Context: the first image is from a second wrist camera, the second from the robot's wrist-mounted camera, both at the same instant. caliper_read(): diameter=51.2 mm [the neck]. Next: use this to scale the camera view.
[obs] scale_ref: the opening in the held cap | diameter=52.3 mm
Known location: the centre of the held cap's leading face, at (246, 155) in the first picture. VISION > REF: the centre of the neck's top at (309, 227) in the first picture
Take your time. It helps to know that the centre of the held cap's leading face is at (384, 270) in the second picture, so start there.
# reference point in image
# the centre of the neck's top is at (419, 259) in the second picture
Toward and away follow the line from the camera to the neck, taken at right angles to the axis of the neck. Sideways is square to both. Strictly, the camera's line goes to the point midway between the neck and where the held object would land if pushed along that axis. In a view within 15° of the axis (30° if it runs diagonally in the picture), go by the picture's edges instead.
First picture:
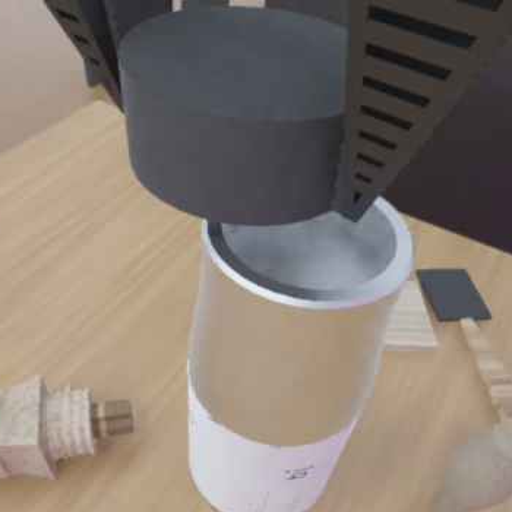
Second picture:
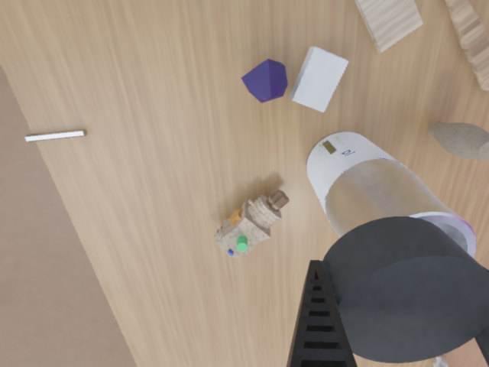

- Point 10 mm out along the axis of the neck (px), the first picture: (317, 191)
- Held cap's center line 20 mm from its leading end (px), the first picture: (254, 66)
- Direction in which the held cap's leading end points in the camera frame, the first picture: [-0.06, 0.62, 0.78]
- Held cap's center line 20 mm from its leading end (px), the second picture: (409, 310)
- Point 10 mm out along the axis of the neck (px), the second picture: (432, 275)
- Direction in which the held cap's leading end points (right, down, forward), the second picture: [0.02, -0.44, 0.90]
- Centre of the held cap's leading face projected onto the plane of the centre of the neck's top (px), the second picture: (374, 255)
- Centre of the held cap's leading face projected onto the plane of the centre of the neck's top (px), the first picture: (243, 189)
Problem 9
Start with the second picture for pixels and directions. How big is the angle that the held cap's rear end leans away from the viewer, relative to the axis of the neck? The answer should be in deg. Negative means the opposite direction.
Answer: 0
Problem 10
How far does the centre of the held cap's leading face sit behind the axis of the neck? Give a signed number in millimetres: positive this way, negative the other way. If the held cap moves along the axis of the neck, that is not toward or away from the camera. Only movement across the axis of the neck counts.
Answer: -15.3
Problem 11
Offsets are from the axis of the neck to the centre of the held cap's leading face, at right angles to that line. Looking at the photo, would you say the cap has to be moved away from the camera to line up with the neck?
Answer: Yes
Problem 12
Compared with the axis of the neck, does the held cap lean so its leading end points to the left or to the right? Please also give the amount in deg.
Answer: 0°
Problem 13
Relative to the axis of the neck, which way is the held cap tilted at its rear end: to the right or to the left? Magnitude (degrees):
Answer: 0°
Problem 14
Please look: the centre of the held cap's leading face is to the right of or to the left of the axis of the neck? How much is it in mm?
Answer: Left, 14.8 mm
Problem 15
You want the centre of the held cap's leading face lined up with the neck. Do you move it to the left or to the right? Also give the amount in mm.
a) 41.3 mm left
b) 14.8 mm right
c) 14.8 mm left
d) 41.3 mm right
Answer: b
